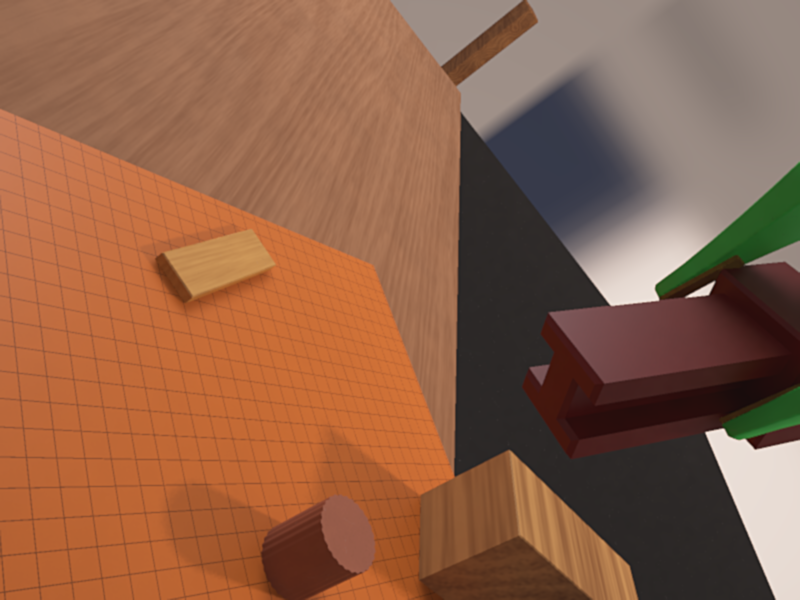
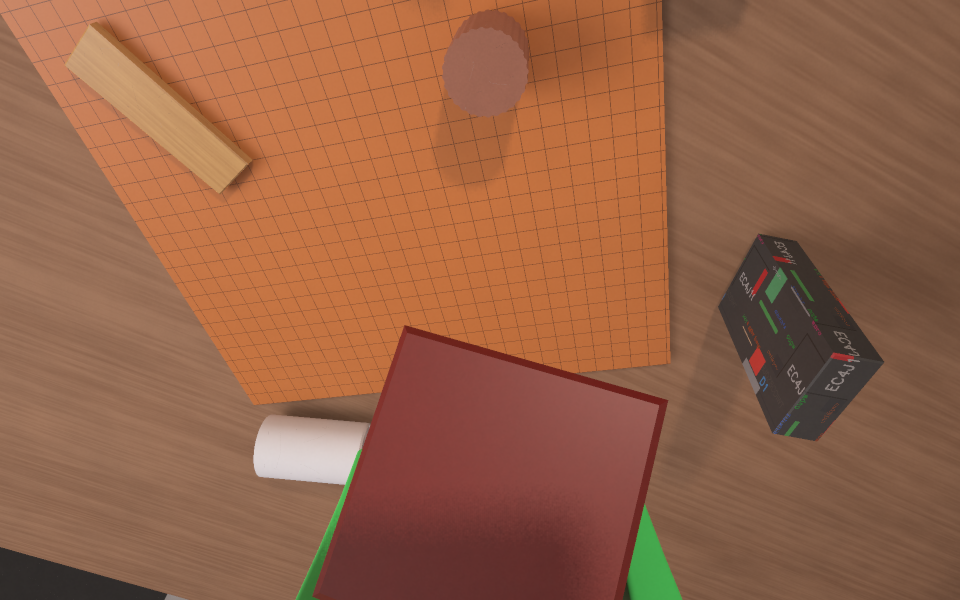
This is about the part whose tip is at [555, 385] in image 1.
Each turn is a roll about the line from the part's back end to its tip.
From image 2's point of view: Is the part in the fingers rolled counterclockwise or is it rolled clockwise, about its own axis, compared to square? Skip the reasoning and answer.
Clockwise

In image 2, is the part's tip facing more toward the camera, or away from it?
Away

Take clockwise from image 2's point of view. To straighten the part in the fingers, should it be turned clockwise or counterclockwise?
Counterclockwise

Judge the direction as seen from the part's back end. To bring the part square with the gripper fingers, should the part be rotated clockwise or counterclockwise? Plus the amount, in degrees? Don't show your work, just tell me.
18° counterclockwise
